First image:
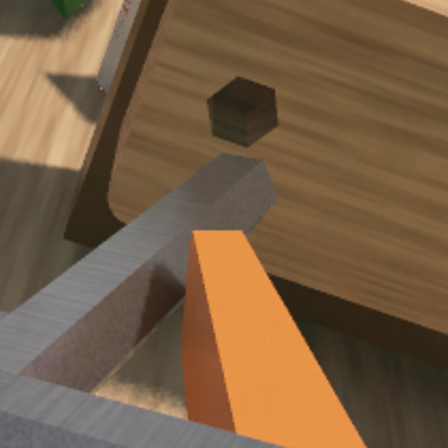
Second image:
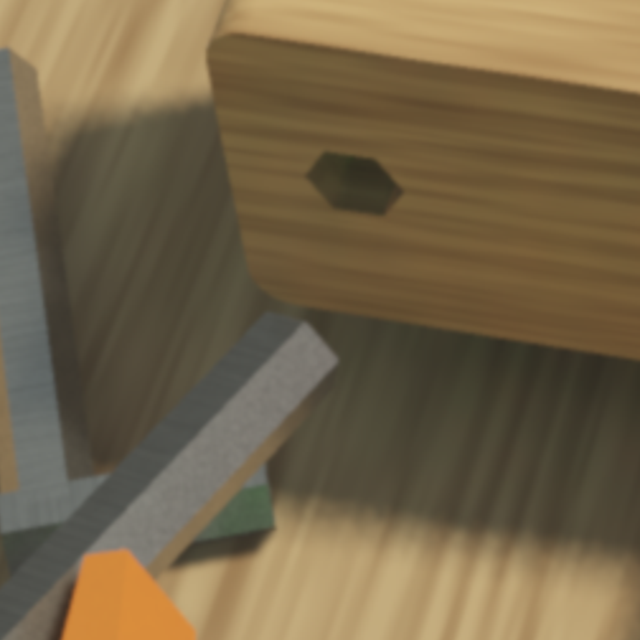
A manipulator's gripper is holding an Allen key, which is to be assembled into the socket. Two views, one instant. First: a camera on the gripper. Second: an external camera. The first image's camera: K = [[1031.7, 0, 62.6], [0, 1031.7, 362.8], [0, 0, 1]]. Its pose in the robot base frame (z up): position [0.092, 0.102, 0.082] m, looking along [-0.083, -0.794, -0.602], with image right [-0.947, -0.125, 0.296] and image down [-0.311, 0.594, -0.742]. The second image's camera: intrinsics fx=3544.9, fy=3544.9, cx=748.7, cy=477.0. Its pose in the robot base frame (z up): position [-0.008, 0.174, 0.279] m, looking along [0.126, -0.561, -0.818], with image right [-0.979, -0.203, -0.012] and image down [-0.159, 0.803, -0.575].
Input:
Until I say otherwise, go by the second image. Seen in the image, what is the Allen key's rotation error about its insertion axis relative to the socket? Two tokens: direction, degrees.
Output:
anticlockwise 17

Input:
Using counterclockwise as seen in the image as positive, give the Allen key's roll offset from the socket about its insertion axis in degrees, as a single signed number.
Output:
17

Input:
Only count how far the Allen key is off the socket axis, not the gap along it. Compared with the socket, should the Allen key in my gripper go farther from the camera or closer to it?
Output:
It should go closer to the camera.

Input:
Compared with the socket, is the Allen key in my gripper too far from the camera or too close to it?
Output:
It's too far from the camera.
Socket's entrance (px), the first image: (242, 112)
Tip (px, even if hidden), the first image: (239, 190)
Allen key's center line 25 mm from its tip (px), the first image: (157, 263)
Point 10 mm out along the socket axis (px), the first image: (243, 148)
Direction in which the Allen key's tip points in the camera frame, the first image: [0.43, -0.39, 0.81]
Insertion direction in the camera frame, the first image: [0.13, -0.59, 0.79]
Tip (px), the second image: (303, 346)
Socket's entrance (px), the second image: (354, 184)
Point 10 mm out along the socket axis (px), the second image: (324, 270)
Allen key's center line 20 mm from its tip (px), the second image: (160, 497)
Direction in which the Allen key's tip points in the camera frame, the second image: [0.53, -0.65, 0.54]
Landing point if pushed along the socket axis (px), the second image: (356, 195)
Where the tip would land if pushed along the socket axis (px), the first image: (237, 124)
